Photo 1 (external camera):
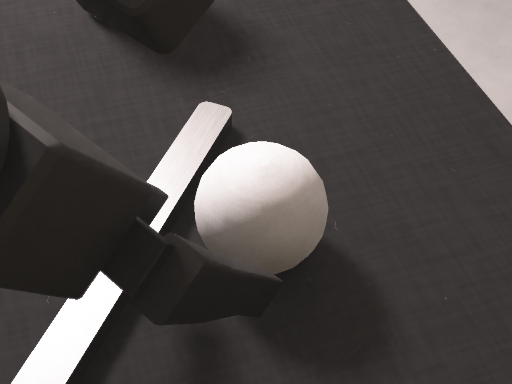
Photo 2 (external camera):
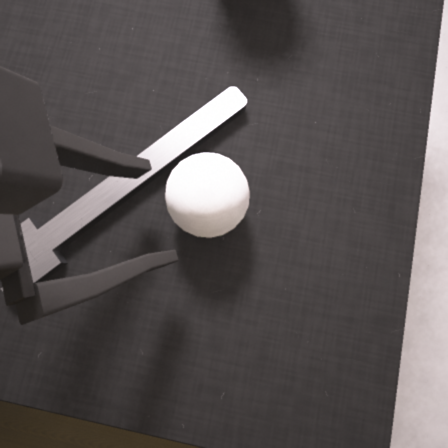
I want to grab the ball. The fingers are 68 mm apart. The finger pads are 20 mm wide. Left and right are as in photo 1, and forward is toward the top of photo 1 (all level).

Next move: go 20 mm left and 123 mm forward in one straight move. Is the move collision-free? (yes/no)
no
